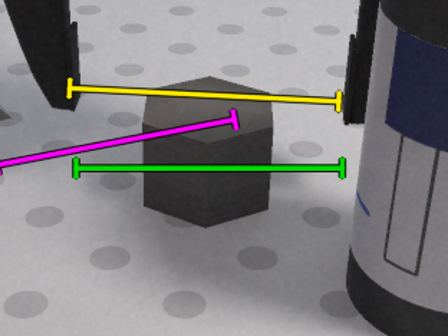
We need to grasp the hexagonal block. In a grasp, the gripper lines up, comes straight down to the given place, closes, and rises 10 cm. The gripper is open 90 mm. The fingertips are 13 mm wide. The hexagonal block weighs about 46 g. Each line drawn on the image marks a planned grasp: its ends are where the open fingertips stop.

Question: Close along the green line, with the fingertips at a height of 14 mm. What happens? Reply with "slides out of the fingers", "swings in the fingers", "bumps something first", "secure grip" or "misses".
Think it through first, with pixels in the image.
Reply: Open fingertips: [76, 168] and [342, 168]
Way in: clear.
The fingers overlap it by 18 mm from their tips.
Width at the pads: 42 mm
Once gripped, the pads press on it head-on.
Weight: about 46 g
Center of mass: [207, 149], 10 mm horizontally from the middle of where it's gripped
The pads can hold that.
Answer: secure grip
